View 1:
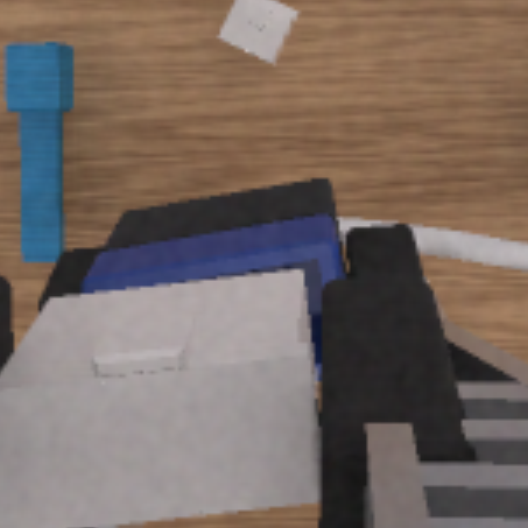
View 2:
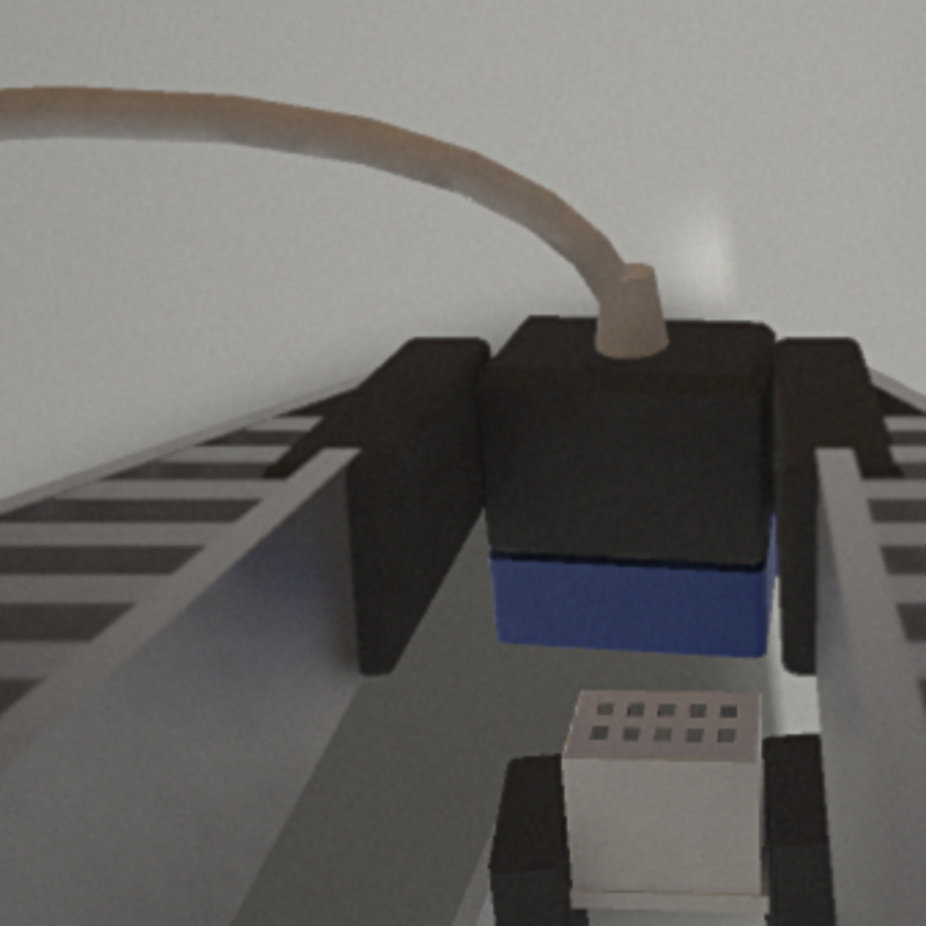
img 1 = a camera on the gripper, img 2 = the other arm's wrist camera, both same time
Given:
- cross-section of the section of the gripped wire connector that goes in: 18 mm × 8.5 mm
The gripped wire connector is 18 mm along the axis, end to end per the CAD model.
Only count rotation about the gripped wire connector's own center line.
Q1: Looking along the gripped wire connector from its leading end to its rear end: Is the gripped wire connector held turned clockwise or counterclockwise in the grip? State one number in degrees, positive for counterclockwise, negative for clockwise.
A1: -8
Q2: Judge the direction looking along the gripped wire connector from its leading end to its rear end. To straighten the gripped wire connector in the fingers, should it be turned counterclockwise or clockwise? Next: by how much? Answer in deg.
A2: Counterclockwise, 8°
